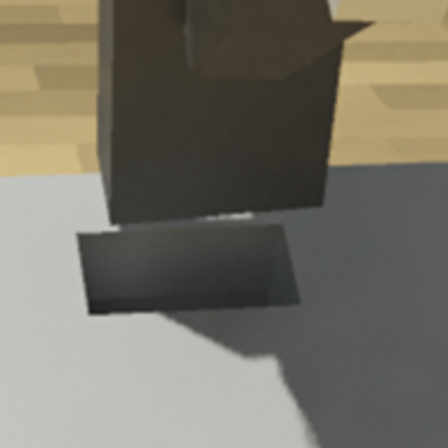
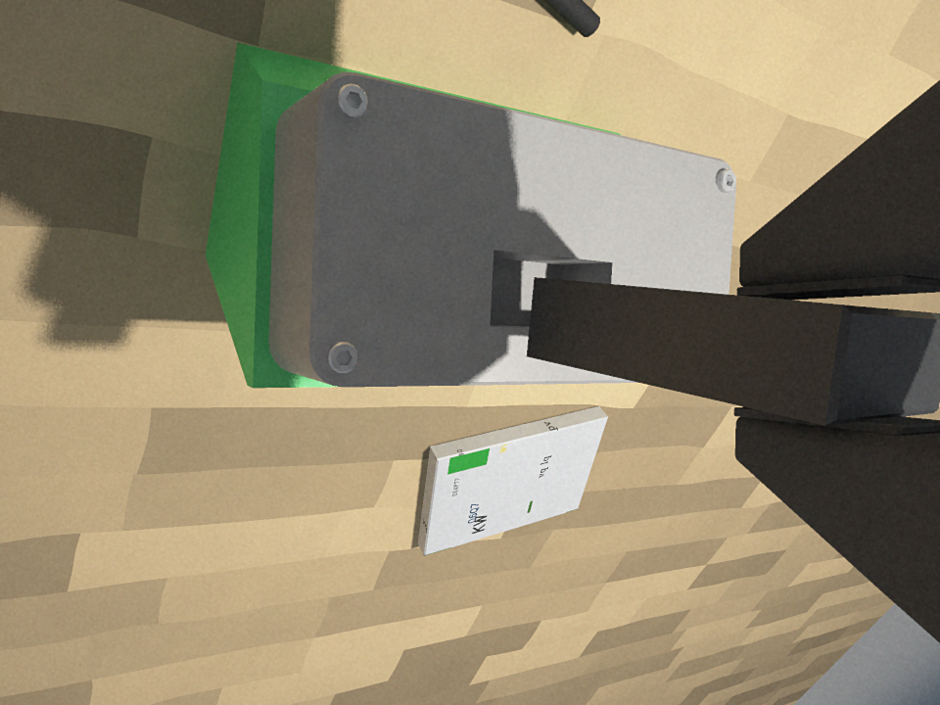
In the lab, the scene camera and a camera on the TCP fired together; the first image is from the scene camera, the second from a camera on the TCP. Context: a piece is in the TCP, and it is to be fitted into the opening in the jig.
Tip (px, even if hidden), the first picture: (209, 183)
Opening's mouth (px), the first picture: (188, 268)
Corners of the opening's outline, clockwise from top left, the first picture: (75, 232), (283, 223), (301, 305), (88, 316)
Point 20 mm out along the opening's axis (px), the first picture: (206, 183)
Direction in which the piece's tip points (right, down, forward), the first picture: [-0.08, 0.66, 0.74]
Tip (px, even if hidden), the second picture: (587, 319)
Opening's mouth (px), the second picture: (554, 292)
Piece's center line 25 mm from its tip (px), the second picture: (695, 335)
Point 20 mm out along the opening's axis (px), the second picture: (621, 293)
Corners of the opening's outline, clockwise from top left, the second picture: (493, 249), (612, 262), (608, 331), (489, 326)
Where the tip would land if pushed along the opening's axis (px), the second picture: (545, 317)
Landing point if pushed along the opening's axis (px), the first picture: (197, 240)

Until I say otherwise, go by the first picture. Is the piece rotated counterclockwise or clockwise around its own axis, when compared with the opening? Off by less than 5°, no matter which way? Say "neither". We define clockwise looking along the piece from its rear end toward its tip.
neither

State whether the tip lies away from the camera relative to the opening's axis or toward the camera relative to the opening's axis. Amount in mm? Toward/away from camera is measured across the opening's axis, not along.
6 mm away

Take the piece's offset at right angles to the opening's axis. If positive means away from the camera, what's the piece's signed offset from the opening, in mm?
+6 mm

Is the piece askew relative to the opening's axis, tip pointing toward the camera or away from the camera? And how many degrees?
3° toward

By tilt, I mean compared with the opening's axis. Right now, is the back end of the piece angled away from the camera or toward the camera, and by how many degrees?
Away from the camera, 3 degrees

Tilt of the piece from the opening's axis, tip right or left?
Right

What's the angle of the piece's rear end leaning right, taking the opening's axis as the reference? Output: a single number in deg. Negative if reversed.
-5

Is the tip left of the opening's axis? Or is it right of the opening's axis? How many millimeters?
0 mm

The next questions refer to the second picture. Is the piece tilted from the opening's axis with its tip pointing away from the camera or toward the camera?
Toward
